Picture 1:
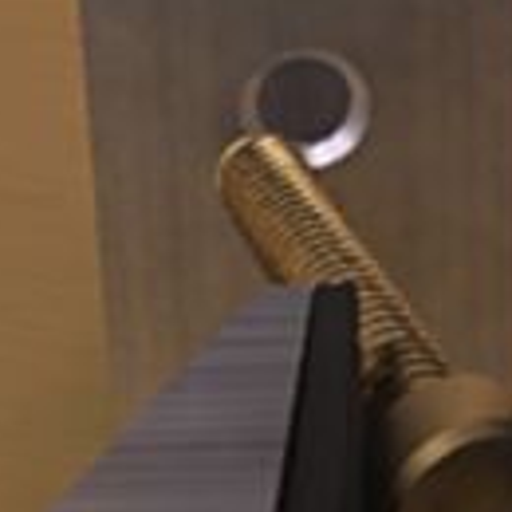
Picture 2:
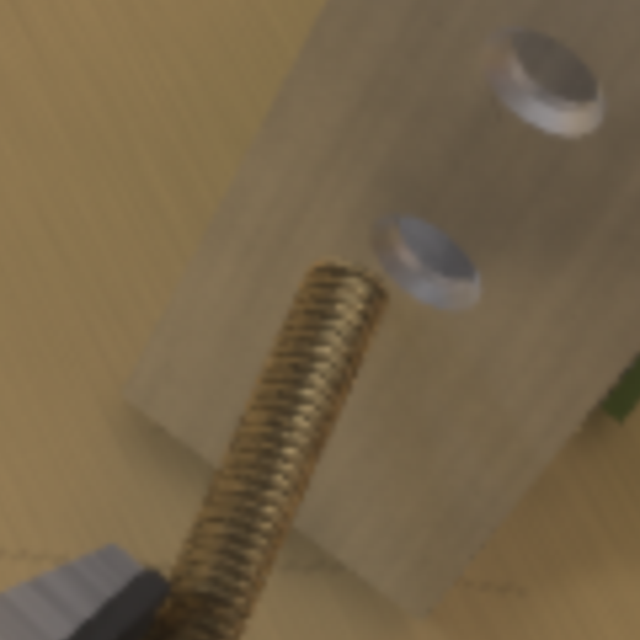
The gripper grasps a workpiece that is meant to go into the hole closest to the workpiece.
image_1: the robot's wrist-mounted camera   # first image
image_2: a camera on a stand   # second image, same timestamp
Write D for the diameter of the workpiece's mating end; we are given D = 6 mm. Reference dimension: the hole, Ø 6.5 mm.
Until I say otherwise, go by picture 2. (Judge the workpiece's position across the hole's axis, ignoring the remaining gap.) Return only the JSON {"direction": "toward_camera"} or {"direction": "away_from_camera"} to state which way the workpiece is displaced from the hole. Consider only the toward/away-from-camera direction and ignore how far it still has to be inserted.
{"direction": "away_from_camera"}
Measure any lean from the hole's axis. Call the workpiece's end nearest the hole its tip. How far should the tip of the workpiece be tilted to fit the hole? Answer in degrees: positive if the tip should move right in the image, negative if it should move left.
+14.6°
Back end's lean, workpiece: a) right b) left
a
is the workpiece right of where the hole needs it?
no
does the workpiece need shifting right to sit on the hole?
yes
